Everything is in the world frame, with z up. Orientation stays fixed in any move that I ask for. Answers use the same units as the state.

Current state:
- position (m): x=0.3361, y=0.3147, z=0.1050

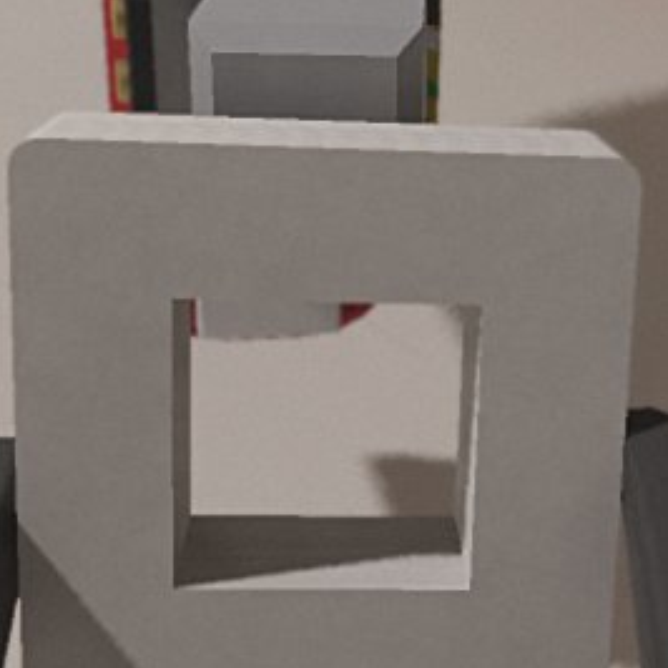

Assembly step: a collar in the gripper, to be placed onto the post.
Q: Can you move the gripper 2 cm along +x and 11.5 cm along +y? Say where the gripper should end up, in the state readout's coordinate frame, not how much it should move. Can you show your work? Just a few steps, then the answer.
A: Now at x=0.3361, y=0.3147, z=0.1050
Move by x=0.0200, y=0.1150, z=0.0000
x: 0.3361 + 0.0200 = 0.3561
y: 0.3147 + 0.1150 = 0.4297
z: 0.1050 + 0.0000 = 0.1050
So: x=0.3561, y=0.4297, z=0.1050
